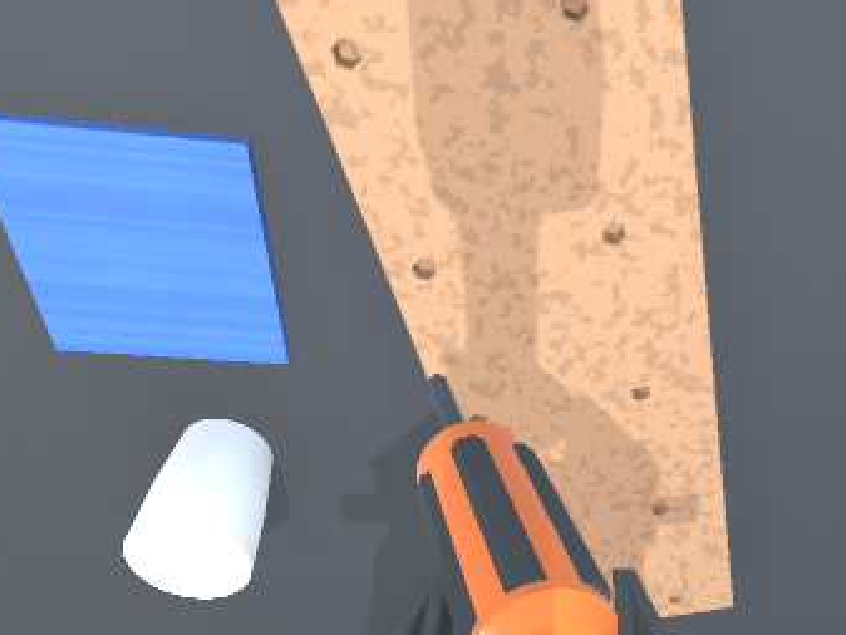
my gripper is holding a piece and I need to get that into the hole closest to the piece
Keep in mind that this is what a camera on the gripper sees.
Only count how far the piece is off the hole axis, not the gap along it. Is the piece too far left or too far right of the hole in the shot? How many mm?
Right, 5.7 mm

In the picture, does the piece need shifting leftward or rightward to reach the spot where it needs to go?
It needs shifting leftward.

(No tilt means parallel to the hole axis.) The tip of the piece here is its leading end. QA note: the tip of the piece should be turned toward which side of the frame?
Right

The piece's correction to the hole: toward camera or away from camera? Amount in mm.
Toward camera, 11.8 mm.

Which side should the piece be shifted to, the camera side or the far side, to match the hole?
The camera side, 11.8 mm.

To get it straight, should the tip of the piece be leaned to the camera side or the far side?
Lean it 16° to the camera side.

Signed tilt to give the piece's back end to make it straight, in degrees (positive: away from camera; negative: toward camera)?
+16°

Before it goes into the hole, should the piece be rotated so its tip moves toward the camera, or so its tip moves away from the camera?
It should be rotated so its tip moves toward the camera.
